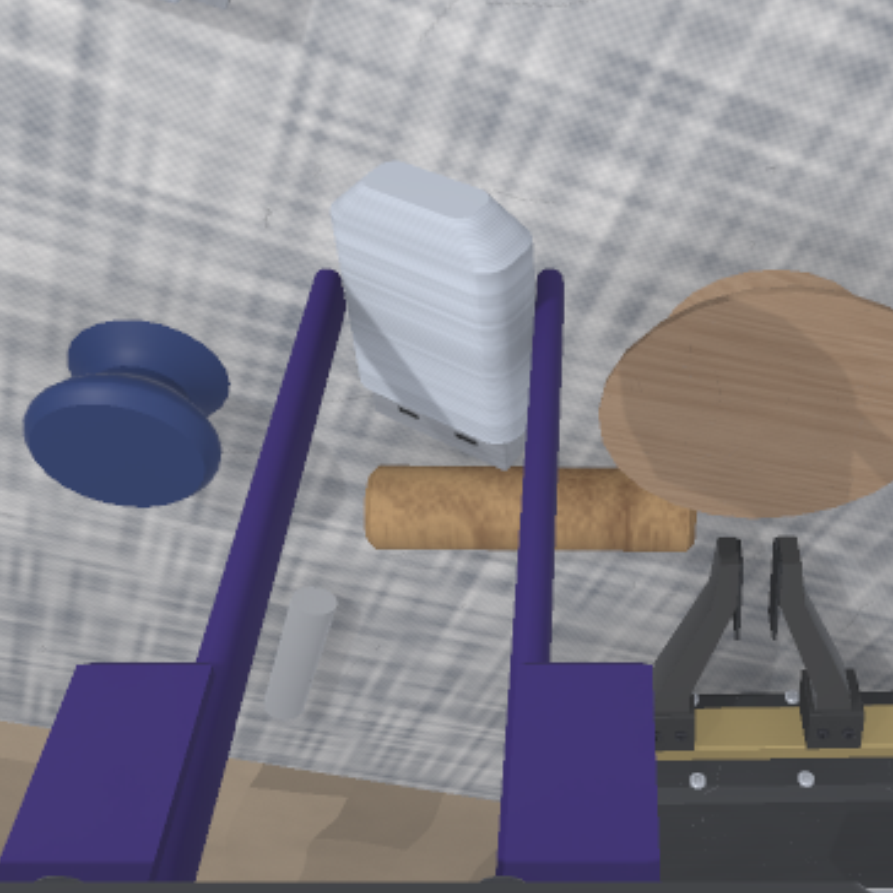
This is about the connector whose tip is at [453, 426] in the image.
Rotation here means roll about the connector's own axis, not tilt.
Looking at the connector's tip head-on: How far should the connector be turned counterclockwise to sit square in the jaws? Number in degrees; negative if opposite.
-31
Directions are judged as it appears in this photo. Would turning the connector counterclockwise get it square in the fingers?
Yes
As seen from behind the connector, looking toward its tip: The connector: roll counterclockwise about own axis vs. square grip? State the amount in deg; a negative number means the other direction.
-31
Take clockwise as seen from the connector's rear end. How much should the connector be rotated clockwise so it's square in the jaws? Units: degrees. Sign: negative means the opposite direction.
-31
